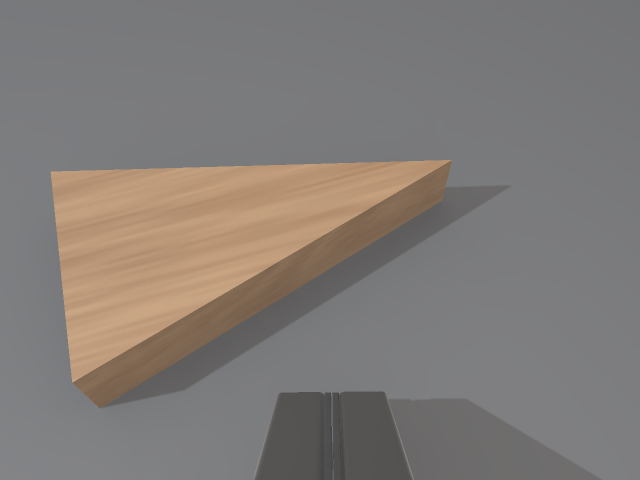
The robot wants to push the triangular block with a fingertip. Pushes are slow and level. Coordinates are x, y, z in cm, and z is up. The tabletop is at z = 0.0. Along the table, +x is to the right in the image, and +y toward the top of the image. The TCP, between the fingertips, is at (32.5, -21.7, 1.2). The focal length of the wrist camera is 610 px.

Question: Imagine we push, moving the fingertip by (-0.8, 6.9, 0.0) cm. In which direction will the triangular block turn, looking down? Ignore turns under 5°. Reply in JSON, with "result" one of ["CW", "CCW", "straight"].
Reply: {"result": "CCW"}
